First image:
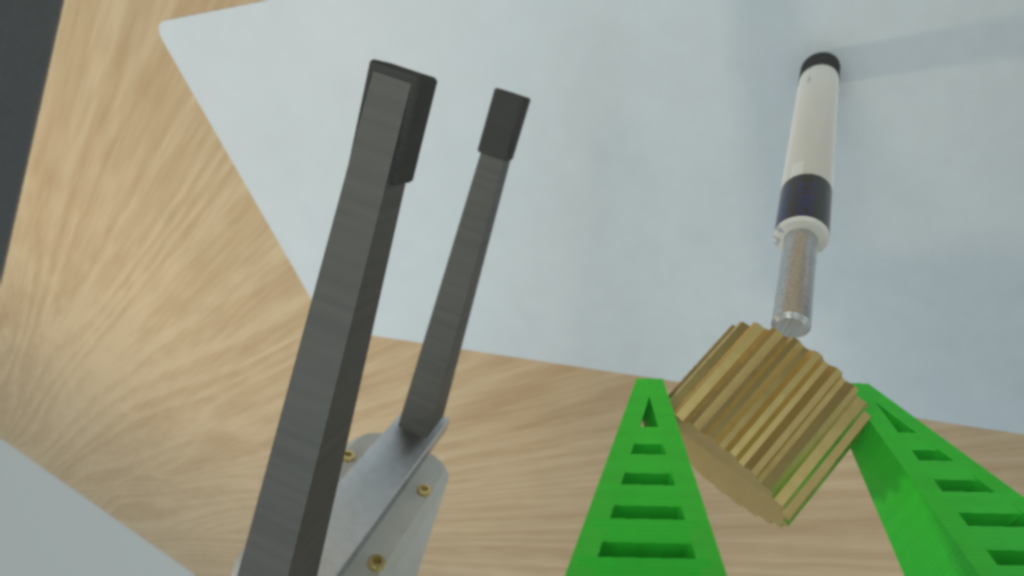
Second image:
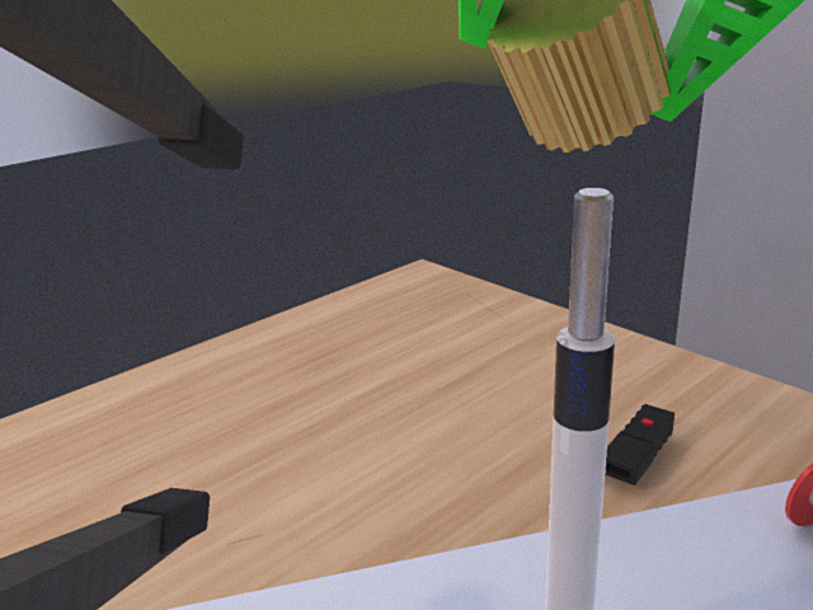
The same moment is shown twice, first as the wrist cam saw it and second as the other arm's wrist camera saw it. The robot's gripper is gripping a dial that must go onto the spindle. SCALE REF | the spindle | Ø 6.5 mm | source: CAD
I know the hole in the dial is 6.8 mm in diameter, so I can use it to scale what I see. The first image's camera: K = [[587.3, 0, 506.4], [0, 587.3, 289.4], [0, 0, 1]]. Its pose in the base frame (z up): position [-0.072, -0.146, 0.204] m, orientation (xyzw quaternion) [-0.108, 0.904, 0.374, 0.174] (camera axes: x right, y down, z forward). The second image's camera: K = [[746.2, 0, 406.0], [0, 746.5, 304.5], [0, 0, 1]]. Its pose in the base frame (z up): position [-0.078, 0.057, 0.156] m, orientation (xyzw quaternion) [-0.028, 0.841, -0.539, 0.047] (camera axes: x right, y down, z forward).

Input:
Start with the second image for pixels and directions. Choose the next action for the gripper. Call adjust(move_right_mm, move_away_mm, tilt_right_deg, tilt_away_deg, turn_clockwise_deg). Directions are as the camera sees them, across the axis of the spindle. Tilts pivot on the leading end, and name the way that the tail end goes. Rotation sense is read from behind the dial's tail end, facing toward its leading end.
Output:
adjust(0.4, -3.3, 19, 26, 0)
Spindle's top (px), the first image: (790, 328)
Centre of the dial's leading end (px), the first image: (792, 376)
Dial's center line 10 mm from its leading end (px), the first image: (753, 422)
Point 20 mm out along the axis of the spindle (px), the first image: (780, 415)
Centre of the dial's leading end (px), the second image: (596, 102)
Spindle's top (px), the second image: (594, 191)
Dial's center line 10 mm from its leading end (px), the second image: (578, 52)
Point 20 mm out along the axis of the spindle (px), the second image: (601, 70)
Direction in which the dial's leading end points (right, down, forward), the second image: [0.45, 0.61, 0.65]
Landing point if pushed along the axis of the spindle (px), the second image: (592, 186)
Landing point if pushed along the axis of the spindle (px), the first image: (798, 315)
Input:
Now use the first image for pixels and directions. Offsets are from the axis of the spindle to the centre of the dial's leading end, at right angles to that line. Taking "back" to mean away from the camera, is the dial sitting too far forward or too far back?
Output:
too far forward
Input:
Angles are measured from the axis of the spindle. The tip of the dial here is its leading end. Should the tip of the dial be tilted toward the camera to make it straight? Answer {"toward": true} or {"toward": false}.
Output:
{"toward": false}
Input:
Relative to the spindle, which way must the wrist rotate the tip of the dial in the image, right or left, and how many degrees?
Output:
Left, 28 degrees
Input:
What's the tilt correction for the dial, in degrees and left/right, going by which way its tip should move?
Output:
28° left
